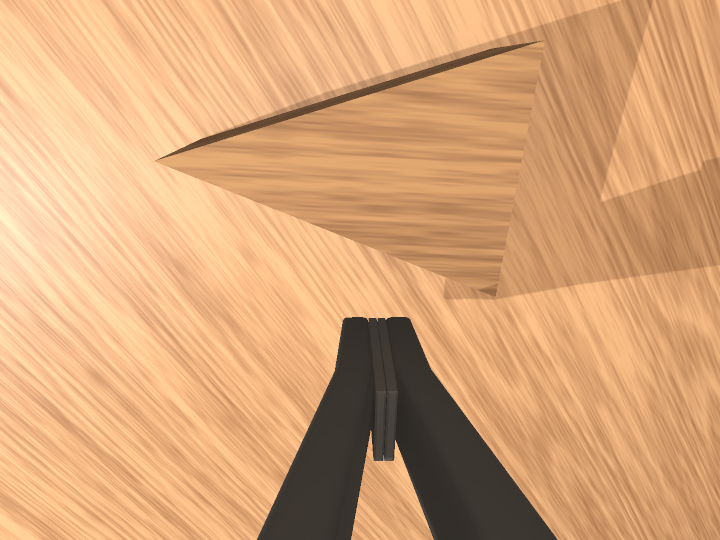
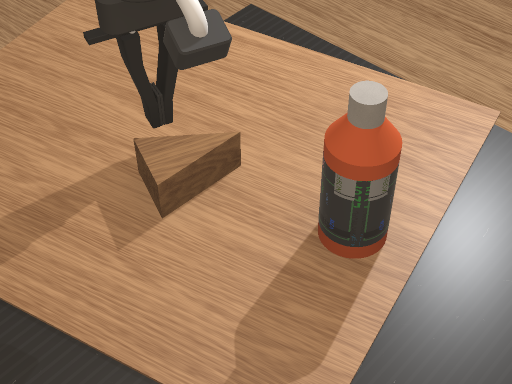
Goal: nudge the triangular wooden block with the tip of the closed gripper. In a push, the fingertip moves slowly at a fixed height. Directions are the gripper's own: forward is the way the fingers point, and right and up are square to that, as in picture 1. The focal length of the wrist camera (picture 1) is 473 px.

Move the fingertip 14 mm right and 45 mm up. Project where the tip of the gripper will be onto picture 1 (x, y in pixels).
(432, 202)

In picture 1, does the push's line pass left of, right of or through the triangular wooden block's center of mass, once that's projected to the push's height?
Right of it

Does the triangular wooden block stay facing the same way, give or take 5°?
No.
